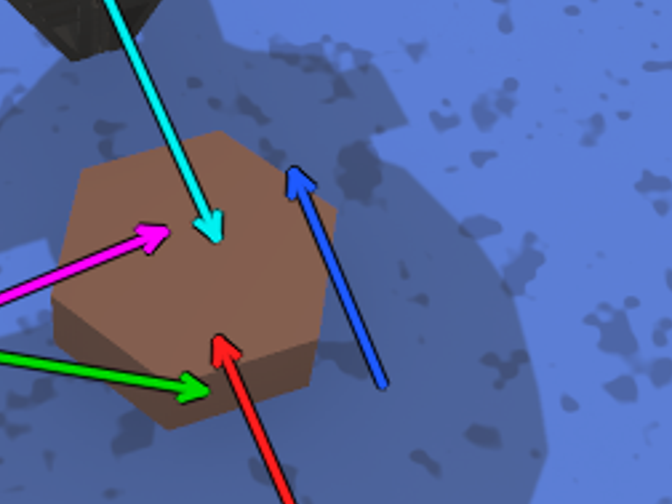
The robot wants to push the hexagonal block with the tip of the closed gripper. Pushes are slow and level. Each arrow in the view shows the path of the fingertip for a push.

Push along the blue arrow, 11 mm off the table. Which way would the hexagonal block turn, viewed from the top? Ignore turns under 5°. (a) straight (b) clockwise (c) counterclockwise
c
